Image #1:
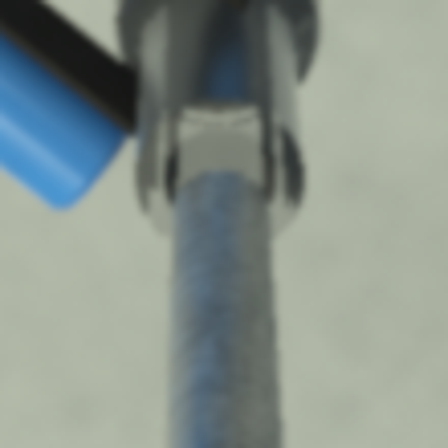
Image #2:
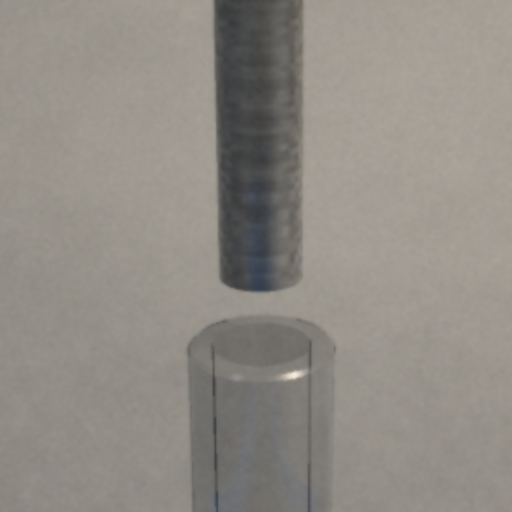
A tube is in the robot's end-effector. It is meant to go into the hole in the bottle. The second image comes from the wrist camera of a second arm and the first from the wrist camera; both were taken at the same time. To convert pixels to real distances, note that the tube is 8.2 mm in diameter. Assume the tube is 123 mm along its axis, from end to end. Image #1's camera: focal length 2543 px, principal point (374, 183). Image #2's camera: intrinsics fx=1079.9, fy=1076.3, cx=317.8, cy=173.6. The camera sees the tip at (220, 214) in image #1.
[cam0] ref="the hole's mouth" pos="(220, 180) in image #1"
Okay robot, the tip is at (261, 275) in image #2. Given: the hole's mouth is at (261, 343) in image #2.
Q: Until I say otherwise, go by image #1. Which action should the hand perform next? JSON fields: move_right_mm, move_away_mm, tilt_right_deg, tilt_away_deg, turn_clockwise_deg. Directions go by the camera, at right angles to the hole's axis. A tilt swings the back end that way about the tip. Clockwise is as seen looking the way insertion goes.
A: {"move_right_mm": 0.0, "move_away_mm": 0.0, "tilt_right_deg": 0, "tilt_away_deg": 0, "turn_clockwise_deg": 0}
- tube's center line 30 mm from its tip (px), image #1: (223, 380)
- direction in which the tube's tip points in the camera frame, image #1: [-0.06, -0.39, 0.92]
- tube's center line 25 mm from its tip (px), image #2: (258, 22)
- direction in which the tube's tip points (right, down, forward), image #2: [-0.01, 0.96, 0.29]
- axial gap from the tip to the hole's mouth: 7.3 mm
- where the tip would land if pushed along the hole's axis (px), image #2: (261, 343)
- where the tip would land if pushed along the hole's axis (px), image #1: (220, 180)
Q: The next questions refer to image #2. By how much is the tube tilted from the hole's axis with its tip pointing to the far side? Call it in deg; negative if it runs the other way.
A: 0.0
